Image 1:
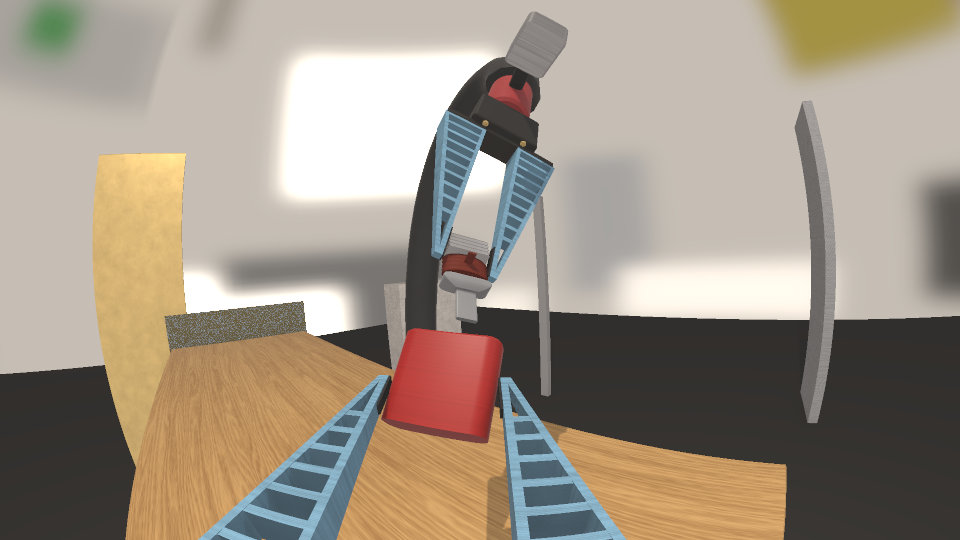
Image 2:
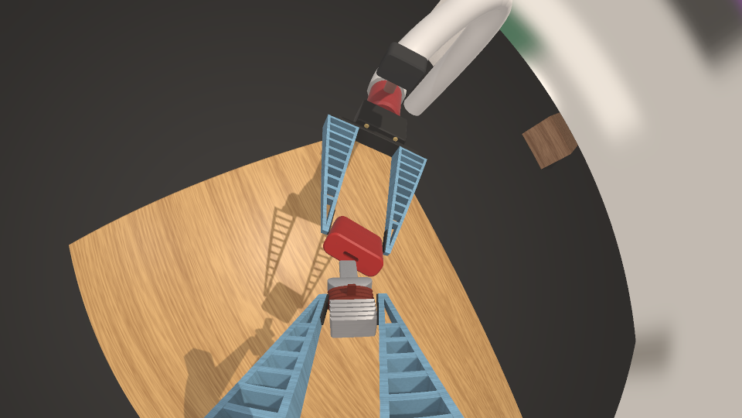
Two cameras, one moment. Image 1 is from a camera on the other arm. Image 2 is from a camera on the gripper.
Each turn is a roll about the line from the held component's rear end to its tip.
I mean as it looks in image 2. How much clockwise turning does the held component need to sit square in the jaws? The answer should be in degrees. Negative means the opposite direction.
-7
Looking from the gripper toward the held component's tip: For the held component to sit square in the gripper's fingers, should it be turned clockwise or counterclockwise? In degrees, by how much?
7° counterclockwise
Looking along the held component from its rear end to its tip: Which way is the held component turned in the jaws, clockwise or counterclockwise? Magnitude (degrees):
7° clockwise
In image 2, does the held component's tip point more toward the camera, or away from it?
away
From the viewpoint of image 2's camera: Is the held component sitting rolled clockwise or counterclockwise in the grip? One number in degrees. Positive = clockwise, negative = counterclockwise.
7
